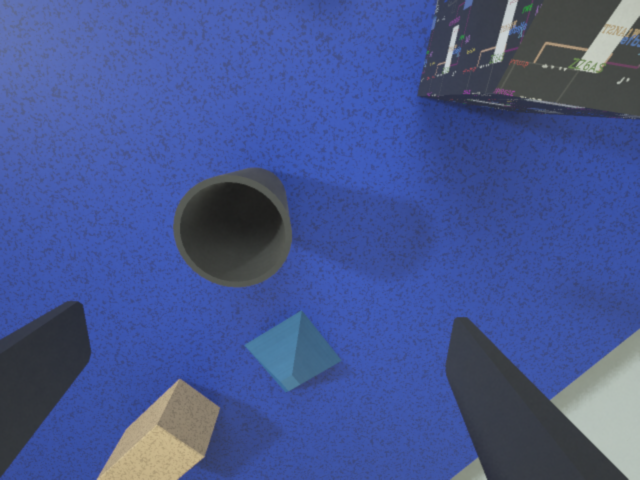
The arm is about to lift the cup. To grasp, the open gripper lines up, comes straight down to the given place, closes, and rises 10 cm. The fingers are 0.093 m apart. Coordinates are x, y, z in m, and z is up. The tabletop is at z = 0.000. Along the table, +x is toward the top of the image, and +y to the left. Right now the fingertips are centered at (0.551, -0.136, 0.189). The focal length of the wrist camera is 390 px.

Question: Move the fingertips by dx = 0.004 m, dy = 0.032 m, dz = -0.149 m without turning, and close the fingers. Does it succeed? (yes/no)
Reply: yes

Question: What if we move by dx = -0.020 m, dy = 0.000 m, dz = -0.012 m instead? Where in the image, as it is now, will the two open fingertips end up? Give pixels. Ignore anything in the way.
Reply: (122, 362) and (429, 374)

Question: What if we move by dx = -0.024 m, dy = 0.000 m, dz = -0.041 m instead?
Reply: (161, 325) and (408, 334)
